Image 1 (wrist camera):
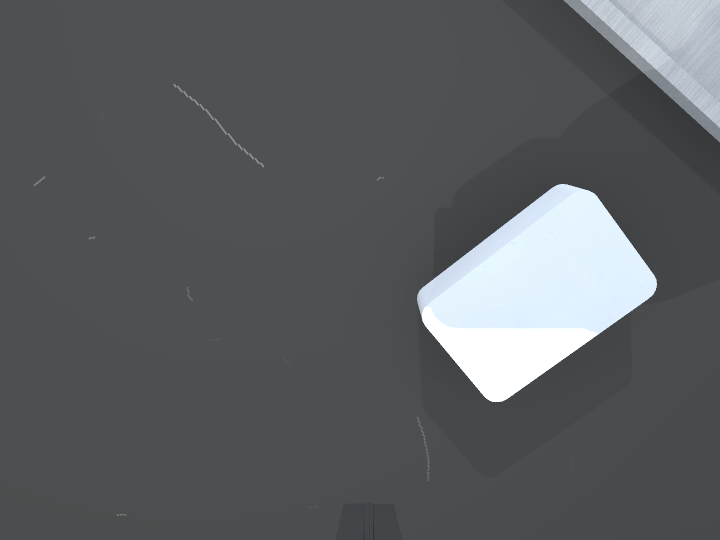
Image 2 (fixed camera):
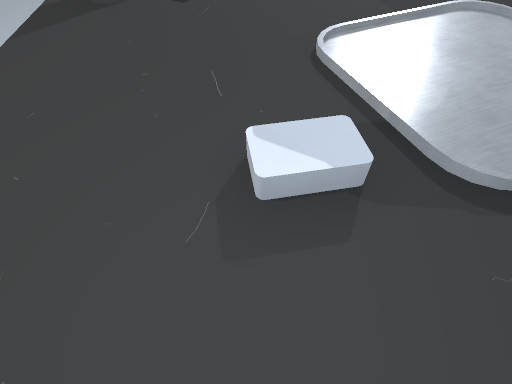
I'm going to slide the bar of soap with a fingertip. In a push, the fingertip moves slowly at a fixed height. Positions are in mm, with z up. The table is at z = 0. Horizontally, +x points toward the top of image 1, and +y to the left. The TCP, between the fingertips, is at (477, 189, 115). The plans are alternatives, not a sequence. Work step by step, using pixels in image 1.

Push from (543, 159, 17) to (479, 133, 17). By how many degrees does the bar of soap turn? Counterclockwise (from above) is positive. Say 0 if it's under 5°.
Center of mass: (529, 292)
Path: (444, 210) to (499, 359)
Looking along the push, its line passes 22 mm right of the center of mass.
Pushing on the right turns it counterclockwise.
Answer: 46

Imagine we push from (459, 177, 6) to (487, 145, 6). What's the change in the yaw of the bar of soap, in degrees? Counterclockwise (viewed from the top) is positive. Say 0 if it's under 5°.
Center of mass: (529, 292)
Path: (394, 389) to (469, 331)
The line of the push goes through the center of mass.
That leaves almost no lever to turn it.
Answer: 0

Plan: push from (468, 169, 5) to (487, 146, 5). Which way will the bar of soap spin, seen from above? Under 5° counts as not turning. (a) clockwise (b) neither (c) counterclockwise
Center of mass: (529, 292)
Path: (412, 371) to (466, 331)
The line of the push goes through the center of mass.
That leaves almost no lever to turn it.
Answer: b

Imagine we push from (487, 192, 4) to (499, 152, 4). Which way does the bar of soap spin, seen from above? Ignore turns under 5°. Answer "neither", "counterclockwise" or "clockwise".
Center of mass: (529, 292)
Path: (361, 330) to (453, 305)
Looking along the push, its line passes 1 mm left of the center of mass.
That leaves almost no lever to turn it.
Answer: neither

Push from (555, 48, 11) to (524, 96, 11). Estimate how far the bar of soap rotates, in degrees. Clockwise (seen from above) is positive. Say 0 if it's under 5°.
Center of mass: (529, 292)
Path: (719, 178) to (592, 252)
Looking along the push, its line passes 1 mm right of the center of mass.
That leaves almost no lever to turn it.
Answer: 0

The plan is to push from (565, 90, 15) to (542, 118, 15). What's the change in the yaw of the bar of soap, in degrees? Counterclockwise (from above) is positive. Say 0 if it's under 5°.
Center of mass: (529, 292)
Path: (621, 154) to (544, 212)
Looking along the push, its line passes 25 mm right of the center of mass.
Pushing on the right turns it counterclockwise.
Answer: 14
